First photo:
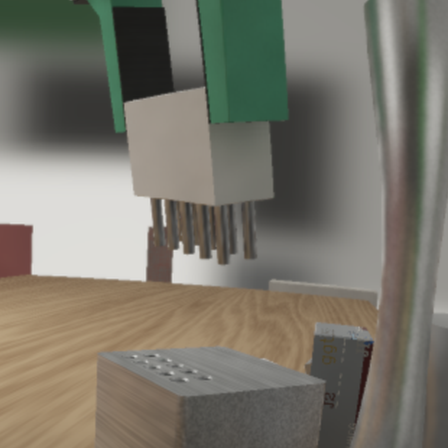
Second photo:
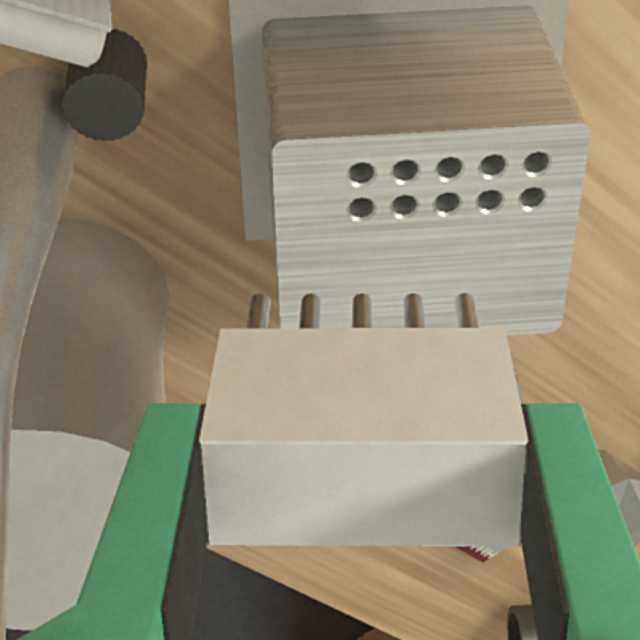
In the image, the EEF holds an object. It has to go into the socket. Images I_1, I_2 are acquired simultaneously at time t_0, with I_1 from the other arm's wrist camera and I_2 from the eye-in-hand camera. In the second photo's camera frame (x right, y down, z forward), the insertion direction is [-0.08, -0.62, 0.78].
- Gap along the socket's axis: 35.8 mm
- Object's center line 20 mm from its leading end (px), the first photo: (196, 176)
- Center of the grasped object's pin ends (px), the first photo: (202, 250)
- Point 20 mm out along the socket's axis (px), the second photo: (467, 257)
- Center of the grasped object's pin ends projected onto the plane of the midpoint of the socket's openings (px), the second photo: (341, 187)
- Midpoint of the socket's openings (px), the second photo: (448, 187)
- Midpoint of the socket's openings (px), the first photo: (164, 366)

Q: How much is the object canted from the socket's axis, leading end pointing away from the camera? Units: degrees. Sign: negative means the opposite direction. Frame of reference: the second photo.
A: 13

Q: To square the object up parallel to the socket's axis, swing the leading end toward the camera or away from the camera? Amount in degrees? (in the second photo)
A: 13° toward
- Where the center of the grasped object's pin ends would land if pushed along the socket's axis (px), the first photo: (194, 382)
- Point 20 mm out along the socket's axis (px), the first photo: (167, 301)
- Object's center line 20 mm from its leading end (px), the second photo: (362, 397)
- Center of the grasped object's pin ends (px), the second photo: (362, 323)

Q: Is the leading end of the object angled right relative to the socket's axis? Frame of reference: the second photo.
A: Yes

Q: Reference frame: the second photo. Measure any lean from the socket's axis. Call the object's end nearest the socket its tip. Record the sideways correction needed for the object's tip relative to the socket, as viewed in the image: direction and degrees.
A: Left, 4°

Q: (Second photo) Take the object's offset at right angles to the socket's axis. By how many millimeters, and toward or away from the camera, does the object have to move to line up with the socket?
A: 5.0 mm away from the camera.

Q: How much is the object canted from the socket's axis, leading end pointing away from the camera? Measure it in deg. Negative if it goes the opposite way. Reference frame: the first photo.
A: 11
